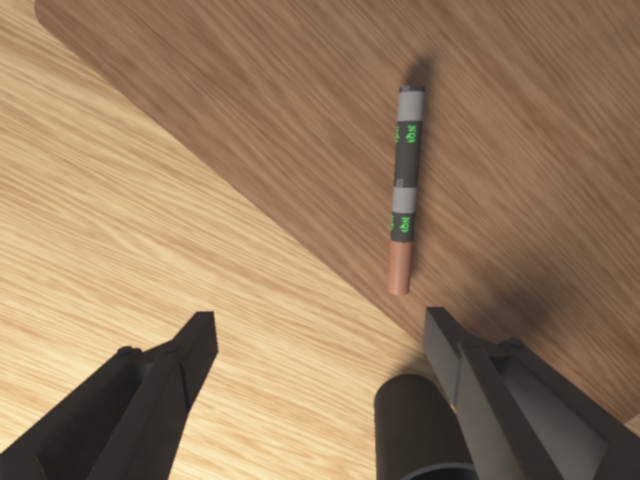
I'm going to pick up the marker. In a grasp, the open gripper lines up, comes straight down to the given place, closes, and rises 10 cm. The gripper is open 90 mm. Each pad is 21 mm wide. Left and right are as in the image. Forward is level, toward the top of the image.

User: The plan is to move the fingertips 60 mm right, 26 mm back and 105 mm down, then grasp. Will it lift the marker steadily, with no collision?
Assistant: Yes

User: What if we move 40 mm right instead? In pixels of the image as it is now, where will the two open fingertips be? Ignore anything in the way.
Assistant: [308, 331] and [515, 327]

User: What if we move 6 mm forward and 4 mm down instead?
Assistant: [217, 314] and [422, 310]
